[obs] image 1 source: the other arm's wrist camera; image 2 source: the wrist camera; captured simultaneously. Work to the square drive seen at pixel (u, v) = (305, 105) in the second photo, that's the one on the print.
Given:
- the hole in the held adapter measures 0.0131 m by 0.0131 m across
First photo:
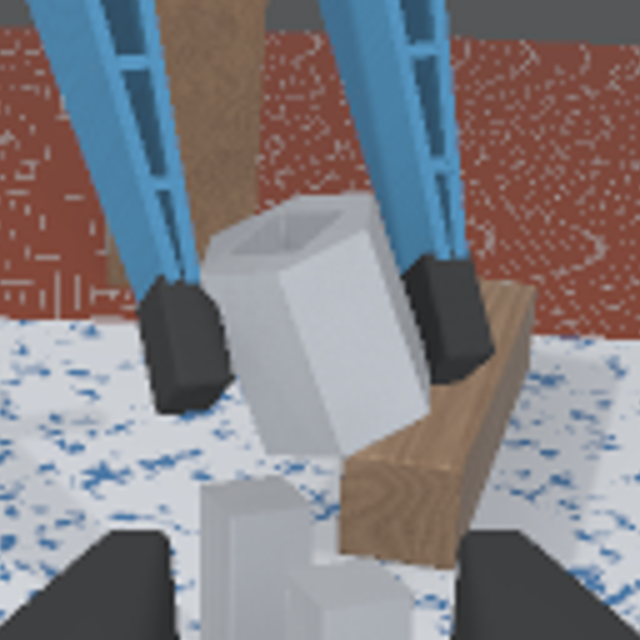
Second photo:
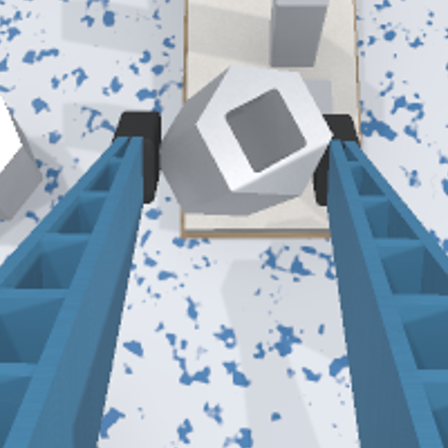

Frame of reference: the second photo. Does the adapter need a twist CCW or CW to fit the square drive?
It needs a 31° twist CW.
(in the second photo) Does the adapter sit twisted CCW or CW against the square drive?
It sits twisted 31° CCW.
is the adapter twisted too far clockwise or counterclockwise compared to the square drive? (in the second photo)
counterclockwise
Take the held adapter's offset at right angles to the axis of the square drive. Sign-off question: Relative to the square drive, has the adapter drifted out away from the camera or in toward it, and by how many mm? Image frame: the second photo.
In toward the camera, 15.8 mm
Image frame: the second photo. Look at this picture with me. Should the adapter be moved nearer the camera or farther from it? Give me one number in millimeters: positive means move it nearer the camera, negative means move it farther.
-15.8 mm
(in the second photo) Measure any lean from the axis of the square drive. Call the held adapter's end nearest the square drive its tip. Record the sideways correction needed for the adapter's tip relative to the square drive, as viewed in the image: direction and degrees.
Right, 21°
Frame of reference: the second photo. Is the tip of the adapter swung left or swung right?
It's swung left.
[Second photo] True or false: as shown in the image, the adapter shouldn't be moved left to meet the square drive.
True
